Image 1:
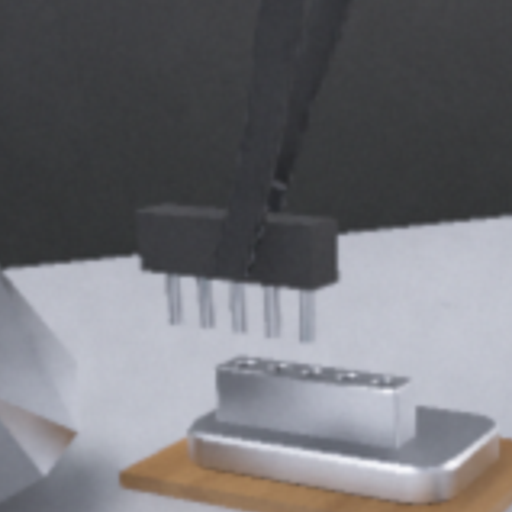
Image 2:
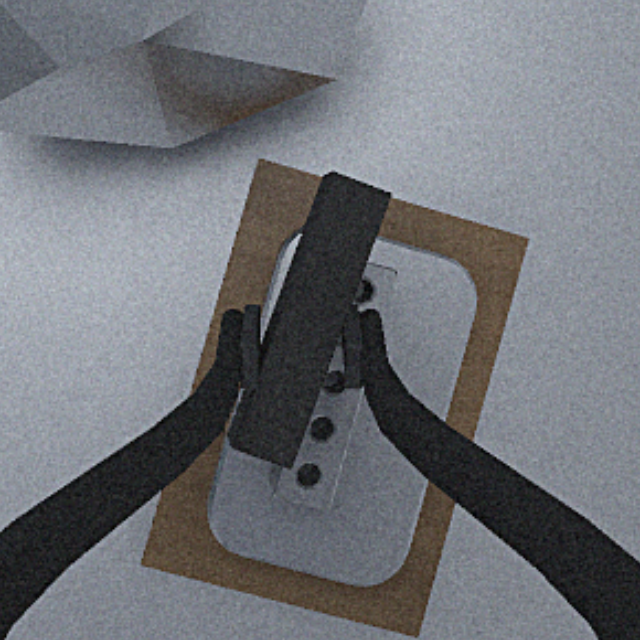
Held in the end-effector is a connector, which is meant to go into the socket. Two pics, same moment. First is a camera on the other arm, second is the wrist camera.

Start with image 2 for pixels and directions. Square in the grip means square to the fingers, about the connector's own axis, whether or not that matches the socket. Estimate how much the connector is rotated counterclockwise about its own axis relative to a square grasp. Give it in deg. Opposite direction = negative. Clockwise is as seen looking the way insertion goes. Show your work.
Across its leading end, its midline runs from (257, 415) to (333, 207)
Square in the fingers, that would run from (295, 421) to (295, 200)
So it's rolled about 20° clockwise
Answer: -20
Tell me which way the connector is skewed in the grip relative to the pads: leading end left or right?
left
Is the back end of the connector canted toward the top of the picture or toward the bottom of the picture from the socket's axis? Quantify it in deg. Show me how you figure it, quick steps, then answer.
Leading end at (295, 310)
20 mm back along its center line: (310, 318)
If it were straight, that would be at (309, 319)
The difference has a component of 0.8 px toward the top of the picture
At about 7.07 px/mm, that's 0.8 / 7.07 = 0.1 mm
Its back end leans asin(0.1 / 20) = 0° that way
Answer: 0°
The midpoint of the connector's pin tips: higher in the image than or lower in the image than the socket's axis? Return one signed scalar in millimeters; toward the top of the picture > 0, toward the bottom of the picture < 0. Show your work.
Leading end at (295, 310), socket at (335, 382)
Gap along the axis ≈ 10.0 mm
Pushed straight in, it lands at (290, 306)
Its miss has a component of 76.2 px toward the top of the picture
Scale that way ≈ 5.99 px/mm
Offset = 76.2 / 5.99 = 12.7 mm
Answer: 12.7
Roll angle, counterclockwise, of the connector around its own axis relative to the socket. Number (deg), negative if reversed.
-4
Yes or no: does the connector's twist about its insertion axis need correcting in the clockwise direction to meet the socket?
No
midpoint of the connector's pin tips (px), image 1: (240, 332)
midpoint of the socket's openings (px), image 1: (313, 372)
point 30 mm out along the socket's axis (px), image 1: (309, 224)
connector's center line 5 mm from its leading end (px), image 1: (239, 307)
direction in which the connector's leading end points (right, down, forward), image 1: [0.01, 0.94, 0.34]
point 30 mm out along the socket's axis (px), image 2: (363, 408)
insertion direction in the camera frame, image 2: [-0.10, 0.02, 0.99]
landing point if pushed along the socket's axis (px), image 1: (242, 380)
